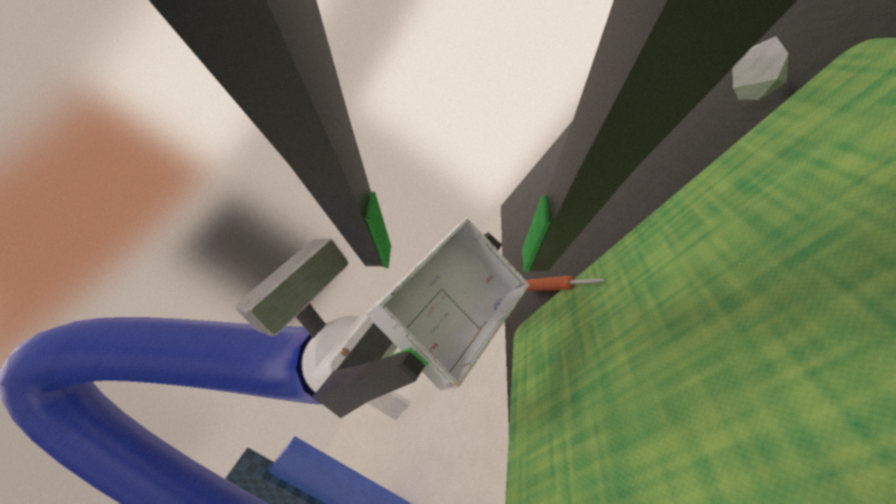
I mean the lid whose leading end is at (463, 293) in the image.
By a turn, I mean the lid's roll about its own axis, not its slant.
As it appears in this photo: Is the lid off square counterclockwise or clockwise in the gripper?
Clockwise
